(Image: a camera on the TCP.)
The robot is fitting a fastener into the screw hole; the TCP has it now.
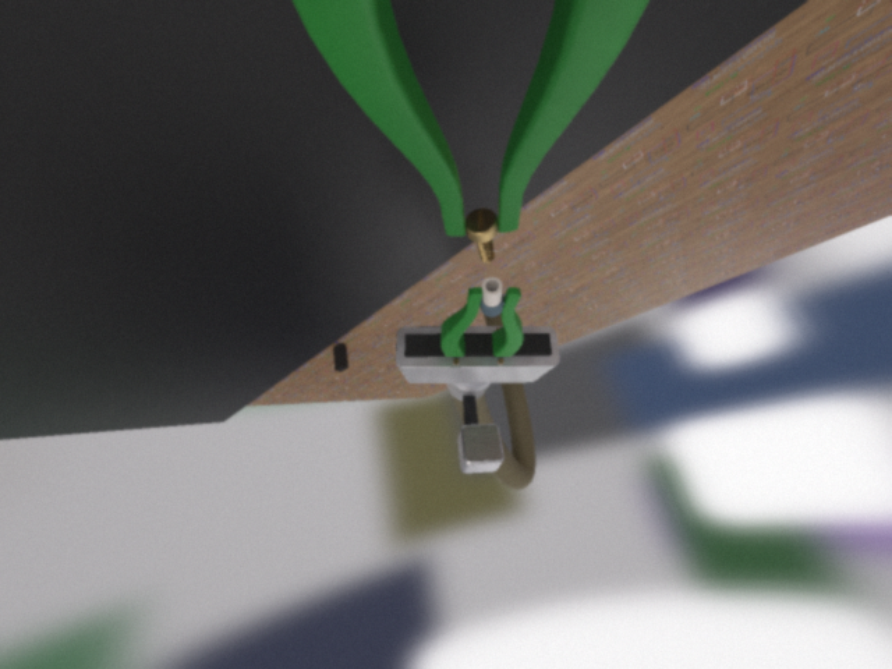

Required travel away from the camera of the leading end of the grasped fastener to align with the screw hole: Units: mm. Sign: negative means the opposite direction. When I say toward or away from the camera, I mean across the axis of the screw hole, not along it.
-1

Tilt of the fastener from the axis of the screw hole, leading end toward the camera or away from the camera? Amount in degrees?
away, 1°

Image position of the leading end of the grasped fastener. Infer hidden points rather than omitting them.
(487, 256)

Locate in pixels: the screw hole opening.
(492, 285)

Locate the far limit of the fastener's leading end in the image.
(487, 250)

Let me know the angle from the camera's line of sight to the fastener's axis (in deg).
34°

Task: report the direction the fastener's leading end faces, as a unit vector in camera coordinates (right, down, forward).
[0.20, 0.31, 0.93]

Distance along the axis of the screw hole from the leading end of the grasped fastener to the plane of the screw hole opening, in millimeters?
23 mm

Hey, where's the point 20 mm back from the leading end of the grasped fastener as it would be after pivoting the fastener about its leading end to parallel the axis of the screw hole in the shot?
(487, 223)

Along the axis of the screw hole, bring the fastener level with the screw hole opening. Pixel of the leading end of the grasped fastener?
(487, 284)

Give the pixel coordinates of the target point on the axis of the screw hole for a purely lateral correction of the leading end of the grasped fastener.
(492, 258)
